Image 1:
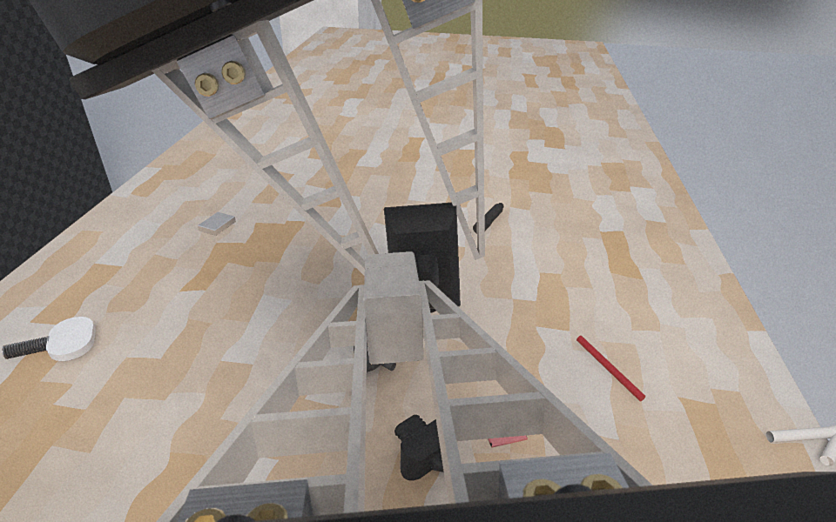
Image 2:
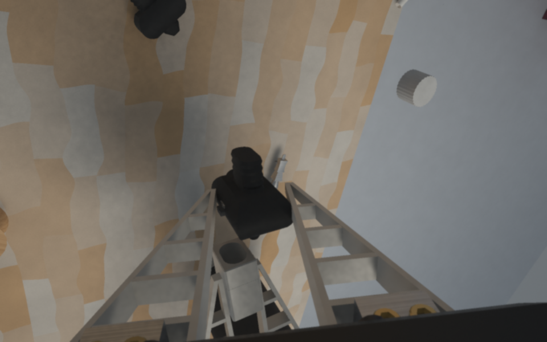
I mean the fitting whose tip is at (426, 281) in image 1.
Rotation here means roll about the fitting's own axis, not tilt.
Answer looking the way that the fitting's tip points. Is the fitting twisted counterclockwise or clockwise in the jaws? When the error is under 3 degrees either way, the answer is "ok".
counterclockwise
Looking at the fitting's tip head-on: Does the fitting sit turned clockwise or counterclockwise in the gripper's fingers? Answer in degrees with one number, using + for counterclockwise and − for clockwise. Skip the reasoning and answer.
-18.1
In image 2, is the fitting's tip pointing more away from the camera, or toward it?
away
